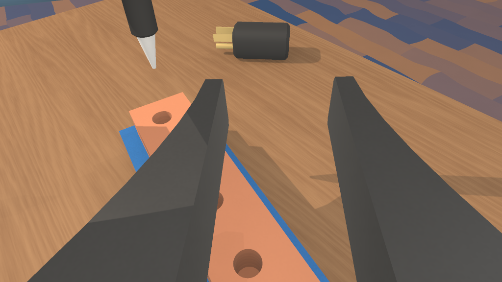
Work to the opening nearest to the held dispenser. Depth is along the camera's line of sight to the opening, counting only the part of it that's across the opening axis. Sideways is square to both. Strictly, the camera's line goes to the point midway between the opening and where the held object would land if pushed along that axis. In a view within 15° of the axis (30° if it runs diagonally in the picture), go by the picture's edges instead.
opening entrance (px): (162, 117)
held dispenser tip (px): (154, 67)
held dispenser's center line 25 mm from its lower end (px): (139, 11)
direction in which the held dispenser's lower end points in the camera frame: [0.02, 0.74, 0.67]

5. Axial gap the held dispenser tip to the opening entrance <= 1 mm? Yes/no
no
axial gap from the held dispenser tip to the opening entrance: 27.9 mm
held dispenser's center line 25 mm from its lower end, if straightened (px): (138, 13)
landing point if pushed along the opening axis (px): (167, 114)

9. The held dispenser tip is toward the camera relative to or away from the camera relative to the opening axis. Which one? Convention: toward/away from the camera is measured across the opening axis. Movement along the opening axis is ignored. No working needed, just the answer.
away

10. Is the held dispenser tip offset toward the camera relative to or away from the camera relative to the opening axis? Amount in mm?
away, 1.3 mm

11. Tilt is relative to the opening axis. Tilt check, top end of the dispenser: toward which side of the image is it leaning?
Right

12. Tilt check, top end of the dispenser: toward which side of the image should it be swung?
Left

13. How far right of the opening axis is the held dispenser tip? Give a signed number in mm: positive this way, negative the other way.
3.3

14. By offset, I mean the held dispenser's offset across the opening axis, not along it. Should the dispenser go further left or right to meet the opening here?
left
